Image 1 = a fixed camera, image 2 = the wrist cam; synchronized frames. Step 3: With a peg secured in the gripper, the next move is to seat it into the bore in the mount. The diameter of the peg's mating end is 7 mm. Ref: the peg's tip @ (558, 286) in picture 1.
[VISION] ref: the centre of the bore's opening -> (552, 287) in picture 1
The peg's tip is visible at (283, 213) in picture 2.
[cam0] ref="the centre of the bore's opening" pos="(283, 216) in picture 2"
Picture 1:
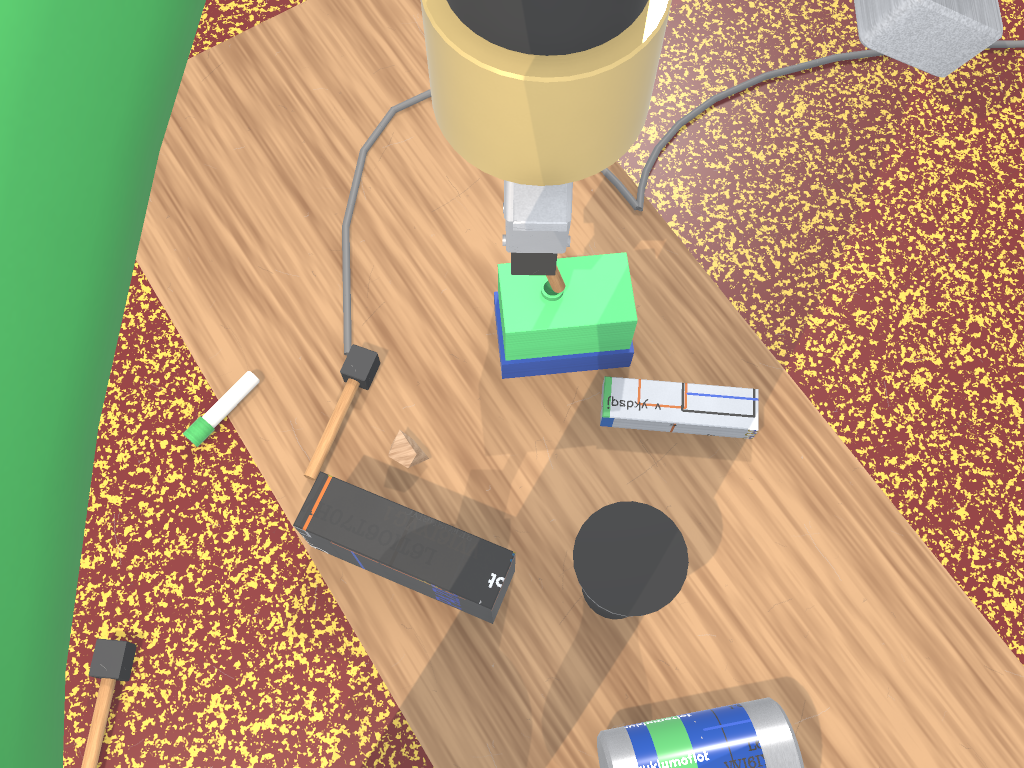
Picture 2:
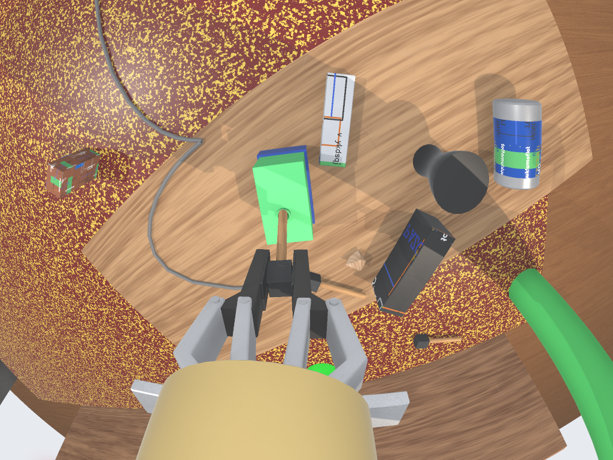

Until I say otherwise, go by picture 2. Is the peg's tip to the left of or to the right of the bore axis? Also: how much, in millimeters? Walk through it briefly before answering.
Leading end at (283, 213), bore at (283, 216)
Gap along the axis ≈ 1.0 mm
Pushed straight in, it lands at (283, 212)
Its miss has a component of 0.9 px left
Scale that way ≈ 1.25 px/mm
Offset = 0.9 / 1.25 = 0.7 mm
=> left, 0.7 mm
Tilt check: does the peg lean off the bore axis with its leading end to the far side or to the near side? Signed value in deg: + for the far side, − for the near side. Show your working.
If it were straight, the peg would be seen about 24° from end-on
It's seen about 37° from end-on
Its back end leans 37 - 24 = 13° to the far side, so its leading end points to the near side
=> -13
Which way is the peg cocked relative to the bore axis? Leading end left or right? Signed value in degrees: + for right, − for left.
-5
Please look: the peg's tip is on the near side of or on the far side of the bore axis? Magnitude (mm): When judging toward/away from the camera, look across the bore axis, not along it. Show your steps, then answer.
Picture 2: leading end at (283, 213), bore at (283, 216)
Picture 1: leading end at (558, 286), bore at (552, 287)
Let g be the gap along the axis, d the offset away from picture 2's camera, and s the offset to the right in picture 2
s ≈ -0.7 mm
In picture 2 it looks -2.4 mm out along the axis: 0.41 g + 0.91 d = -2.4
In picture 1 it looks 3.1 mm across the axis (right is positive): -0.99 d - 0.11 s = 3.1
Solving: g = 0.9 mm, d = -3.1 mm
=> near side, 3.1 mm
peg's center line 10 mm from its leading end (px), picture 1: (554, 278)
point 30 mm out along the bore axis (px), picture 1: (555, 260)
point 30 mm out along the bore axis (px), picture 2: (280, 233)
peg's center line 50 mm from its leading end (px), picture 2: (281, 258)
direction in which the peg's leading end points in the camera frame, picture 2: [-0.04, -0.64, 0.77]
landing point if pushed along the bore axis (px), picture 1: (558, 287)
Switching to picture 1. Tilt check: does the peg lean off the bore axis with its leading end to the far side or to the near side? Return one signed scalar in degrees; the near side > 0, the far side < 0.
-3
